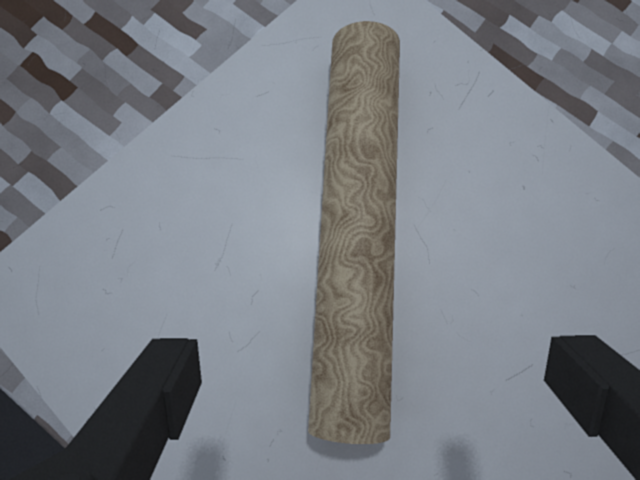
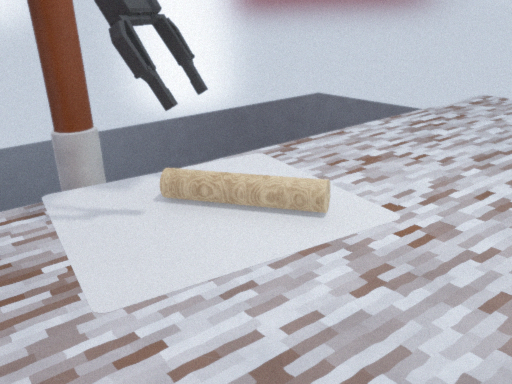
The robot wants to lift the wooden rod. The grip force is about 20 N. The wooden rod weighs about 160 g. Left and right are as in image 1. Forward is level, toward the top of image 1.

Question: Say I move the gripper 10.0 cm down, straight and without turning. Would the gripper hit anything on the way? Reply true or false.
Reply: false

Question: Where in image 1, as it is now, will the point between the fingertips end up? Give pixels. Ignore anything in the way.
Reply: [348, 347]

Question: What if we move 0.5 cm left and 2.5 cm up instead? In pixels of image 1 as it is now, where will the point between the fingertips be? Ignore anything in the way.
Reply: [364, 366]

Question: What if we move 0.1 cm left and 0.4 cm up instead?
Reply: [372, 360]
